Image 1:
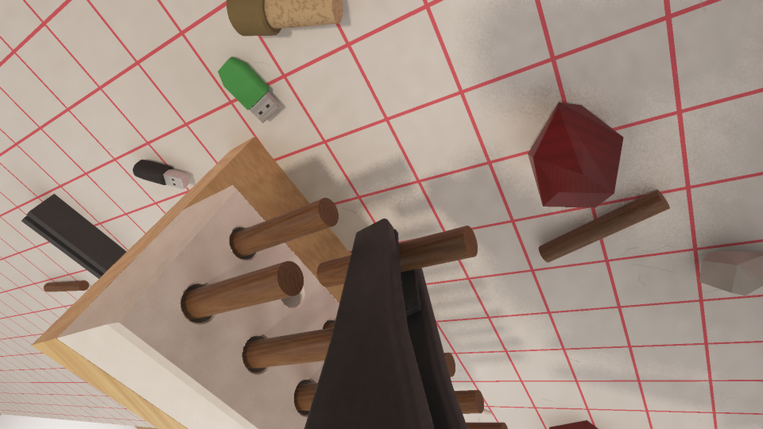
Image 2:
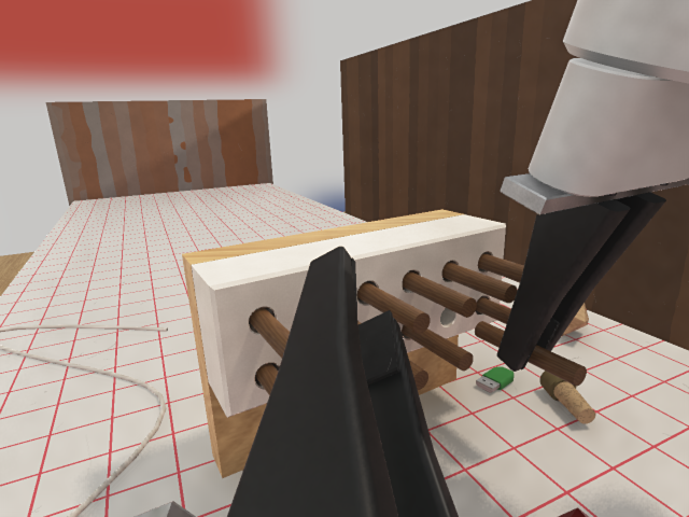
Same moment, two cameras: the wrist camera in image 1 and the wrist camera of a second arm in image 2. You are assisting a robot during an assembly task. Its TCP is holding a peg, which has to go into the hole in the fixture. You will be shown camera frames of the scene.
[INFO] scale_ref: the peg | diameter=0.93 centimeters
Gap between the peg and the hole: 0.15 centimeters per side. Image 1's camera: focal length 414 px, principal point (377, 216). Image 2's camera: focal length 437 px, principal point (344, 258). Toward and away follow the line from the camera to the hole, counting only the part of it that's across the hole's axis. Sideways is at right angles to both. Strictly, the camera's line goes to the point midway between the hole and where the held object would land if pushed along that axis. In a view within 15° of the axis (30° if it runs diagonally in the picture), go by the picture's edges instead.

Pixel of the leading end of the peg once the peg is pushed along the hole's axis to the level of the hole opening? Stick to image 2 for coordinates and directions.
(453, 315)

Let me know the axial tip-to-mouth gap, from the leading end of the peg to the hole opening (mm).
20.7

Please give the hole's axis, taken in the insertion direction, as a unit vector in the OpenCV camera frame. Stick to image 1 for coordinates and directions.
[-0.80, 0.27, 0.53]

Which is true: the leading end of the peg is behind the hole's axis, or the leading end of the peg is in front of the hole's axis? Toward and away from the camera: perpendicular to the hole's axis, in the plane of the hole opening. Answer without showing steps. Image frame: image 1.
in front

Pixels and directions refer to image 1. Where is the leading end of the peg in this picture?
(325, 274)

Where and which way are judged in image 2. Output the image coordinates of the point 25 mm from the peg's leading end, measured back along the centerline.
(518, 347)

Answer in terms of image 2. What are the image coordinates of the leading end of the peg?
(480, 329)

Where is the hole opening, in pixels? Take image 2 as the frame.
(448, 316)

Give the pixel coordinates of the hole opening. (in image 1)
(292, 292)

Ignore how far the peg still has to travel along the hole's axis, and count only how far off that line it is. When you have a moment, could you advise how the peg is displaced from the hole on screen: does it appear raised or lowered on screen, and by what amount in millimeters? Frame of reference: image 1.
Raised, 3.3 mm

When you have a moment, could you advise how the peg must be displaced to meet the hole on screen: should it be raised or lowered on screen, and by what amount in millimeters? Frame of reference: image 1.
Lowered, 3.3 mm

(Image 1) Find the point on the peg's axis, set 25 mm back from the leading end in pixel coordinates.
(381, 261)

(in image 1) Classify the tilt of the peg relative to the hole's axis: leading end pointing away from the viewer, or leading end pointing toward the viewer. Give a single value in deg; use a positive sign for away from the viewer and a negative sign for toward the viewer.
1

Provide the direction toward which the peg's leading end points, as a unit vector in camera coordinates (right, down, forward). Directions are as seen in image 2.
[-0.50, -0.22, 0.84]

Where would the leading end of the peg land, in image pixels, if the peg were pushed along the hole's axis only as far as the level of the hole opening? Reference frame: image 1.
(286, 284)

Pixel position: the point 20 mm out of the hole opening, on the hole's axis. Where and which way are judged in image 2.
(474, 329)

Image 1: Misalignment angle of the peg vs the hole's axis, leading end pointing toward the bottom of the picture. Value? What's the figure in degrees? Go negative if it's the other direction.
-1

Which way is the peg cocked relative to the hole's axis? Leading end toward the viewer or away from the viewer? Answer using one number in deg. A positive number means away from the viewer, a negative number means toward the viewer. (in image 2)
1
